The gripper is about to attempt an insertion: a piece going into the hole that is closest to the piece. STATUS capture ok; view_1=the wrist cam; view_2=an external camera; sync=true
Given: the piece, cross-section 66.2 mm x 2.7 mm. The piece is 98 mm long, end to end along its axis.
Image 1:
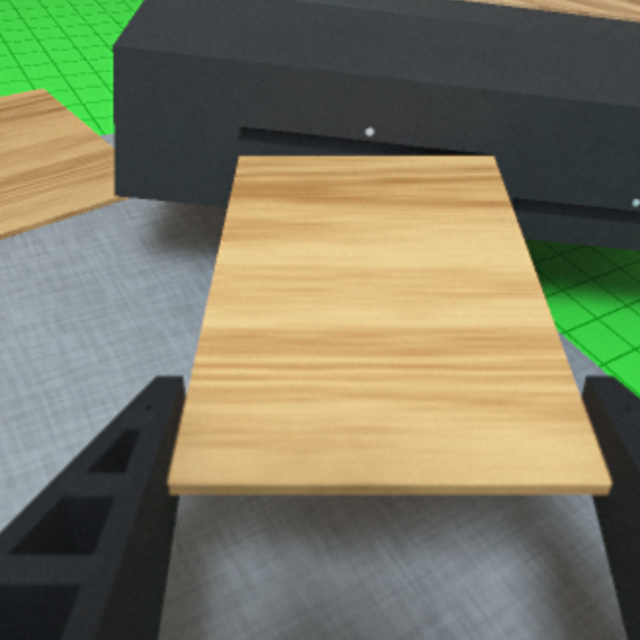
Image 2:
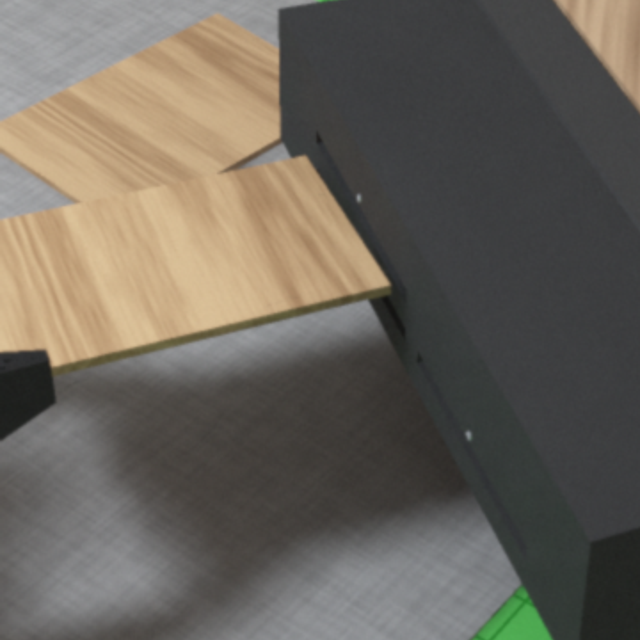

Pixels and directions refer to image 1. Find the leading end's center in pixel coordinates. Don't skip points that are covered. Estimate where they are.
(366, 159)
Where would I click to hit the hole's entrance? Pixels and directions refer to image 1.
(367, 147)
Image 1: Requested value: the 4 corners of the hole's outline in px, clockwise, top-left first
(239, 126), (494, 154), (490, 168), (238, 140)
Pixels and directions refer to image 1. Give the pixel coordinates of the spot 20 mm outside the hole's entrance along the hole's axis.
(370, 187)
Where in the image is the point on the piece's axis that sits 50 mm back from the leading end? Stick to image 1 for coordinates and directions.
(375, 283)
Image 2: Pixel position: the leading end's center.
(347, 221)
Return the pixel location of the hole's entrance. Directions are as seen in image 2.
(359, 213)
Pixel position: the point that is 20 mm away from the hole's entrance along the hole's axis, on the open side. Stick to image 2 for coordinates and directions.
(283, 229)
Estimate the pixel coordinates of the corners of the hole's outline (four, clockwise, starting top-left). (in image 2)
(316, 130), (406, 289), (406, 302), (316, 143)
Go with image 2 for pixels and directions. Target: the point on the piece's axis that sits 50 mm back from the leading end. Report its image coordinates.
(151, 265)
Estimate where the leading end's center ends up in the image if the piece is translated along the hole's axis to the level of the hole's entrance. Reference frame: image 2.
(359, 218)
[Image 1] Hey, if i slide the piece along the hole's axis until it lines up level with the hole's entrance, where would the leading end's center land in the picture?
(365, 153)
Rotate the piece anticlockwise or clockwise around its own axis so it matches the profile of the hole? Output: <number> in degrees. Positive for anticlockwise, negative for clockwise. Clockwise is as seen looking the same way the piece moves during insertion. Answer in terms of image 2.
-7
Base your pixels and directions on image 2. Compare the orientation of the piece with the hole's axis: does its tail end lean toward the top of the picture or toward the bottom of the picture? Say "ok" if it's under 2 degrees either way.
ok
